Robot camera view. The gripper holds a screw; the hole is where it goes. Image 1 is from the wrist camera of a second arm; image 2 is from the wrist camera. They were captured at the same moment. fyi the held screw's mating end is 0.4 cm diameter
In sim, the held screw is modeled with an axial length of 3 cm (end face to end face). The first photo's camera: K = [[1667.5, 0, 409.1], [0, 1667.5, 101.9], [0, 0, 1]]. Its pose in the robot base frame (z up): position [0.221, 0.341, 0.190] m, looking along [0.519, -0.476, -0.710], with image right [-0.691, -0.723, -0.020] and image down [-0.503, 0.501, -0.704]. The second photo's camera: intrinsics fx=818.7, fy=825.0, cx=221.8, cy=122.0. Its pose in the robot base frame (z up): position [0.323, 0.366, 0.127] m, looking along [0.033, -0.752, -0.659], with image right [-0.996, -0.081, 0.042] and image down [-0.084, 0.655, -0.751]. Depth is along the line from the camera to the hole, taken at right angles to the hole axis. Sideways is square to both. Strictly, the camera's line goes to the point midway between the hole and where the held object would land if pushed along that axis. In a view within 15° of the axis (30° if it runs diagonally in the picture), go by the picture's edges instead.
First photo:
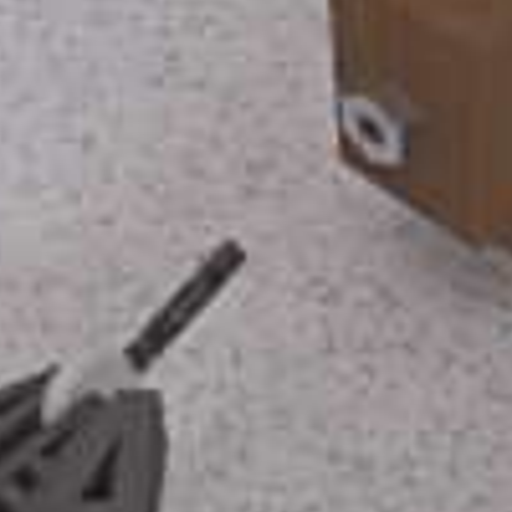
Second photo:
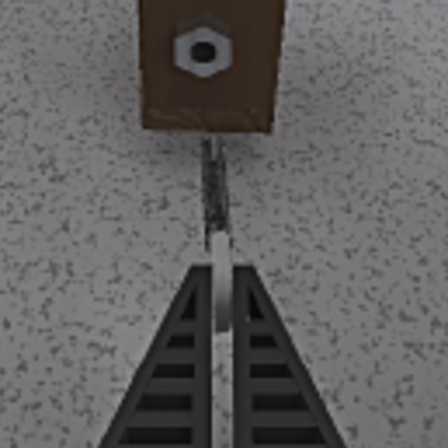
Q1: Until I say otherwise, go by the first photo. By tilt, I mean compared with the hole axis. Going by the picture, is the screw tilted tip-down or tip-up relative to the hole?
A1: tip-up

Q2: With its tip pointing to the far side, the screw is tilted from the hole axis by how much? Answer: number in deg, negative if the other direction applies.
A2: -5

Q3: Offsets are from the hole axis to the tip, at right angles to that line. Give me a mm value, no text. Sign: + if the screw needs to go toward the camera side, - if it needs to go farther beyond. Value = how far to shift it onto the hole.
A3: -1.9

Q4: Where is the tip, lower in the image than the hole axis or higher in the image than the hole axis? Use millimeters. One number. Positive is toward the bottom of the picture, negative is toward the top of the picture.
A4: 0.9

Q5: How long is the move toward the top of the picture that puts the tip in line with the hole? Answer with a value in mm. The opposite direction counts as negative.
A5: 0.9

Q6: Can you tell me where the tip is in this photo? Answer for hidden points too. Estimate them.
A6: (237, 248)

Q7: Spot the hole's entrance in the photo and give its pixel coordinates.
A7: (370, 130)

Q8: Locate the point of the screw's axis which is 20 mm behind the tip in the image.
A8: (123, 374)

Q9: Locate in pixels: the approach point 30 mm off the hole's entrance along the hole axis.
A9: (198, 270)

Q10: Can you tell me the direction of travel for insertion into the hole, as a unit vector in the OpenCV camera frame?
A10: [0.66, -0.54, 0.52]

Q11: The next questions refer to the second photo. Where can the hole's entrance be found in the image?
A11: (203, 52)

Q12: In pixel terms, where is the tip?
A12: (212, 143)

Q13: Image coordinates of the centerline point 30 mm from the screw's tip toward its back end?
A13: (223, 318)

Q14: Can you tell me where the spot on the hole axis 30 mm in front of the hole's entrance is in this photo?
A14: (199, 169)

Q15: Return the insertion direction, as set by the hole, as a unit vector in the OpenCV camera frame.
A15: [0.00, -0.66, 0.75]

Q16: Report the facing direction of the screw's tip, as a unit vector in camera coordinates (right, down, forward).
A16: [-0.06, -0.77, 0.64]

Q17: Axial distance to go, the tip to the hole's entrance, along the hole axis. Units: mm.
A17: 25.2 mm

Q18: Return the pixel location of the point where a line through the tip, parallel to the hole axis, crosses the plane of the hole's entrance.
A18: (213, 48)

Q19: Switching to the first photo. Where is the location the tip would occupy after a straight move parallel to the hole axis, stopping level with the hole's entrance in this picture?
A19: (381, 131)
